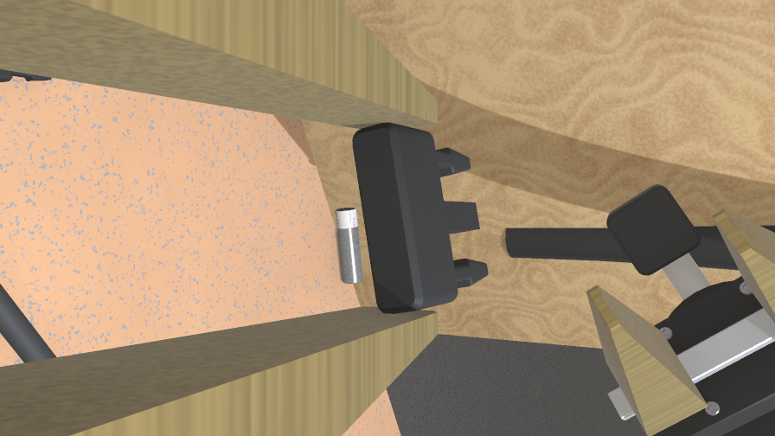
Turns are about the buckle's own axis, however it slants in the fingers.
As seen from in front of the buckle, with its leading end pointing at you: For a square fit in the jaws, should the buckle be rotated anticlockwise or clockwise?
anticlockwise
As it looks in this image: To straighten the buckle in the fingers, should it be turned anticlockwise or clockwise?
clockwise
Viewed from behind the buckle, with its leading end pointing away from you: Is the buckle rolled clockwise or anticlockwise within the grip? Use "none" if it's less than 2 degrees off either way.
anticlockwise
